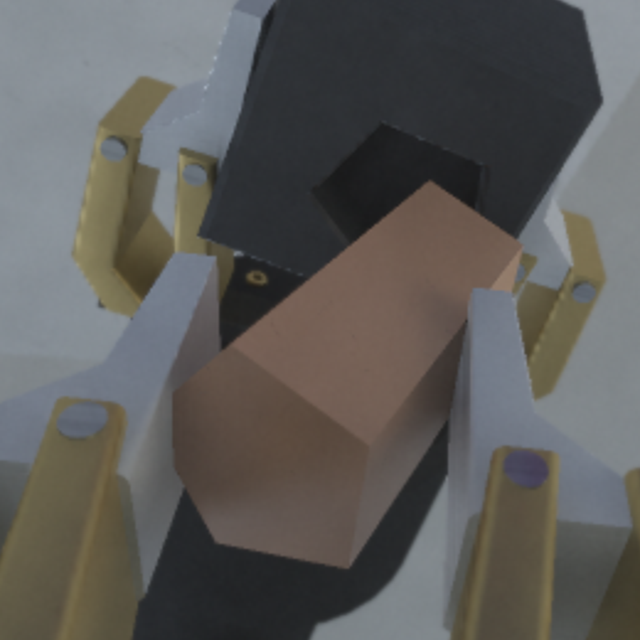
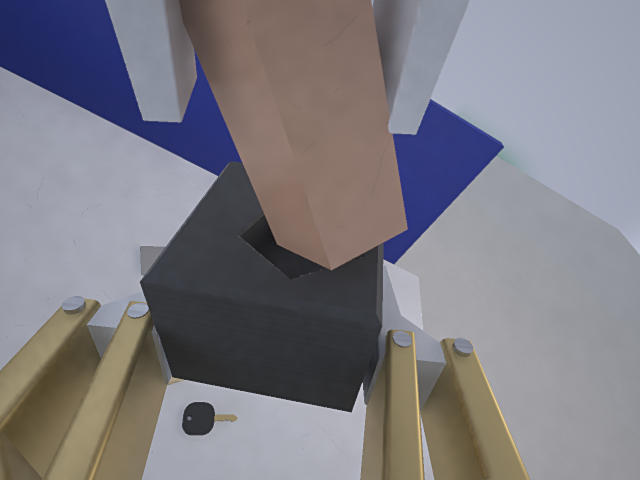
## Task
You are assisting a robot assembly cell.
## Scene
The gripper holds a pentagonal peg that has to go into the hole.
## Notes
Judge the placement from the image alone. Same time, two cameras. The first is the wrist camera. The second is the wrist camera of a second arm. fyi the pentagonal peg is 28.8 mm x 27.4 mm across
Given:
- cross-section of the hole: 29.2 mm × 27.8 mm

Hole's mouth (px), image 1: (404, 207)
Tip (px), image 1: (441, 268)
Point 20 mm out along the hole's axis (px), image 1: (392, 281)
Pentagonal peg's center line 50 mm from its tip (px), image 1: (279, 444)
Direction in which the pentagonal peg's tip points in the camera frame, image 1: [0.37, -0.38, 0.85]
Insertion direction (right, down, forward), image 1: [0.05, -0.58, 0.81]
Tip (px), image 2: (341, 224)
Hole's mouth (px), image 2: (303, 232)
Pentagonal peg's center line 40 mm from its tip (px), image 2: (283, 23)
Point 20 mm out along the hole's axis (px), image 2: (310, 158)
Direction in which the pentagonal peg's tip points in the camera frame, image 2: [0.27, 0.79, 0.55]
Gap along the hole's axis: 7 mm
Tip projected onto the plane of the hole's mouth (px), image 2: (337, 248)
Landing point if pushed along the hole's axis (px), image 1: (443, 243)

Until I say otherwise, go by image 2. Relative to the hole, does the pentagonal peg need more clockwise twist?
No.

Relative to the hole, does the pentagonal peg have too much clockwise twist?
Yes.

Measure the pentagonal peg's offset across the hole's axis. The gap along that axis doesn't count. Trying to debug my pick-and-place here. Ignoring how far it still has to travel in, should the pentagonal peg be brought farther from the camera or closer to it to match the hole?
Farther

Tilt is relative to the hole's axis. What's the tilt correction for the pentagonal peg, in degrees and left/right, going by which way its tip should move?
22° left

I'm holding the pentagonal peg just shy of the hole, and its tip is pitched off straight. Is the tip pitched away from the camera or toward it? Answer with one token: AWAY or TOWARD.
TOWARD

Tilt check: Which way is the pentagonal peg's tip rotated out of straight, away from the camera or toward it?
The tip is rotated 4° toward the camera.

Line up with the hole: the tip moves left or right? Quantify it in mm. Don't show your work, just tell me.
Left, 9 mm

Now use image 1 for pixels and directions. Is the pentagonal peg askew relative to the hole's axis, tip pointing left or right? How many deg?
Right, 20 degrees

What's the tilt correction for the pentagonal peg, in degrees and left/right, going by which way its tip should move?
20° left

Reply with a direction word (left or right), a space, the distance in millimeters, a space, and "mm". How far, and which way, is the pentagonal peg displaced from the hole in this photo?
right 7 mm
